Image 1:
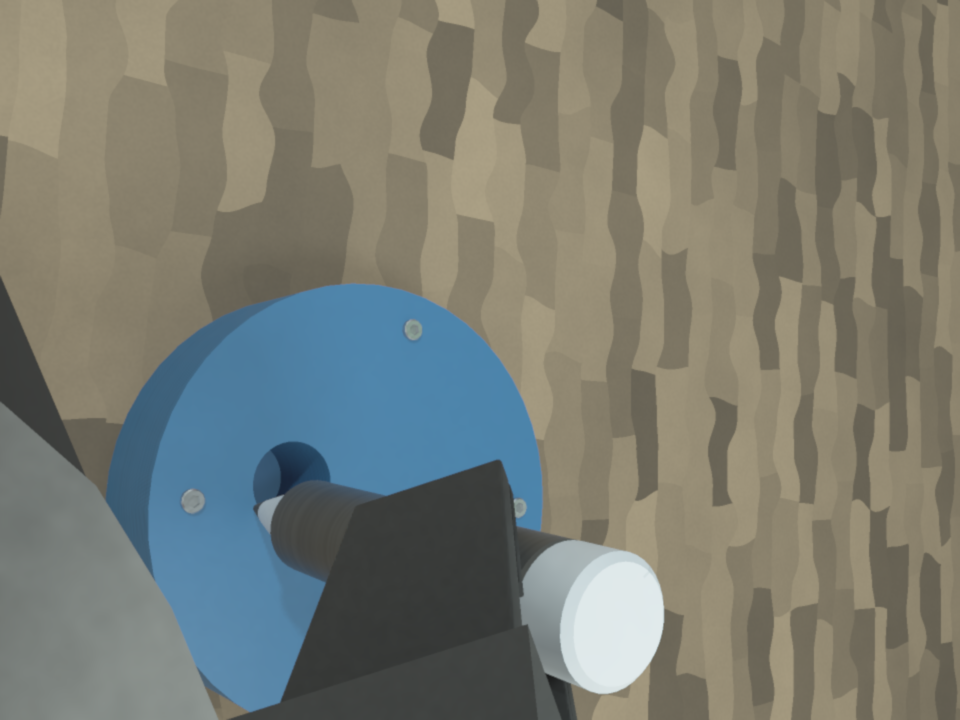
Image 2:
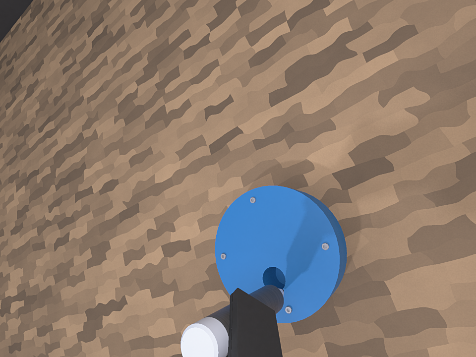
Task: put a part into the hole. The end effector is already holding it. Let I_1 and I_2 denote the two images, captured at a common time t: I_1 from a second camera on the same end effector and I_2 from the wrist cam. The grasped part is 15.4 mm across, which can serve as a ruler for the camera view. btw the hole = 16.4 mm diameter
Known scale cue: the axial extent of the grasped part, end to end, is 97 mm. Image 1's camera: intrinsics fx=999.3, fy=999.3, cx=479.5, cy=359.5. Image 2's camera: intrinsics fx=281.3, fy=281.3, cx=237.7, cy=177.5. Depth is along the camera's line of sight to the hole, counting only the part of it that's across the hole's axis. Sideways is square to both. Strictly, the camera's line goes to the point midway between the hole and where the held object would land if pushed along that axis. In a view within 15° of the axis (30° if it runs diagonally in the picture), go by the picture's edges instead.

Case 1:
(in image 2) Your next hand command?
Tilt the part's tail end 4° away from the viewer, pivoting on its leading end. Shift the part 8.7 mm toward the top of the picture and 2.9 mm away from the viewer. Then slide it straight in.
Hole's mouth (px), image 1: [292, 483]
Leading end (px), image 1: [256, 508]
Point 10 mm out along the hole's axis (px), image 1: [316, 486]
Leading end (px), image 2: [283, 290]
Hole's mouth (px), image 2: [273, 279]
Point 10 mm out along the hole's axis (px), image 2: [267, 282]
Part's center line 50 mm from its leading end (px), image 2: [252, 311]
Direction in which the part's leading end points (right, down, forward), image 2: [0.44, 0.15, 0.88]
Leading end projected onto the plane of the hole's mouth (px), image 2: [284, 290]
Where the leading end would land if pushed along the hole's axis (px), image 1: [252, 507]

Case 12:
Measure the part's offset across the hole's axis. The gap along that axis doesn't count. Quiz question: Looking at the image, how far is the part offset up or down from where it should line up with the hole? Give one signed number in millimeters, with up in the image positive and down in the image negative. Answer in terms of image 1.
-5.4 mm

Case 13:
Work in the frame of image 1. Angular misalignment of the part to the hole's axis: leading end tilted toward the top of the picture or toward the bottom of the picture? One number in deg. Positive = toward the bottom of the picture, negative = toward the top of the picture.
-4

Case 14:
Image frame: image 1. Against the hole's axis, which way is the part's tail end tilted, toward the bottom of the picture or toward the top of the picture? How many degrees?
Down, 4°
